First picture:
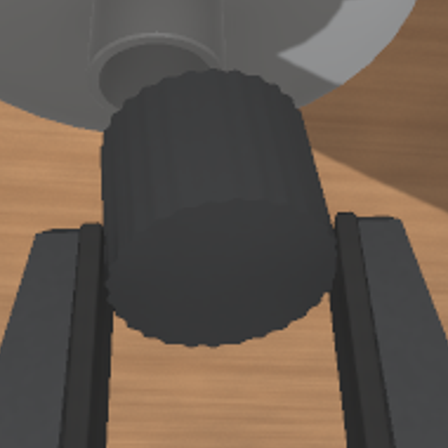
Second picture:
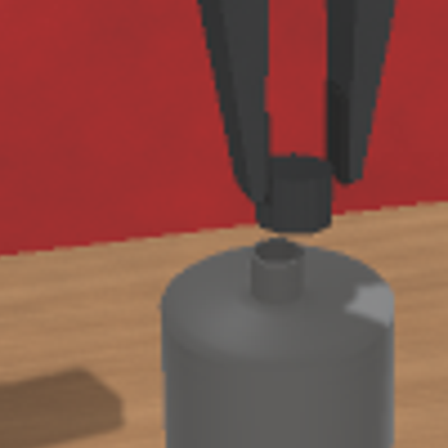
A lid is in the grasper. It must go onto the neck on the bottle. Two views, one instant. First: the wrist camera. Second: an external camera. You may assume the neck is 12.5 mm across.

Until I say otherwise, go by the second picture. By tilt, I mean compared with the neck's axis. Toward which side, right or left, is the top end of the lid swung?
right

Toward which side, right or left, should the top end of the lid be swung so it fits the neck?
left

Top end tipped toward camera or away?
away

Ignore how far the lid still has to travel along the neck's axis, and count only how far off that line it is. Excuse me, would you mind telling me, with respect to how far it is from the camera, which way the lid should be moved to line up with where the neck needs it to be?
Nearer the camera

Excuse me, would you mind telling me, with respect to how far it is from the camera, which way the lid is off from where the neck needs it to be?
Too far from the camera

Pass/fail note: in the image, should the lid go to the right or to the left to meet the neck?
To the left

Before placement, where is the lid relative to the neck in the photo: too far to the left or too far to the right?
It's too far to the right.
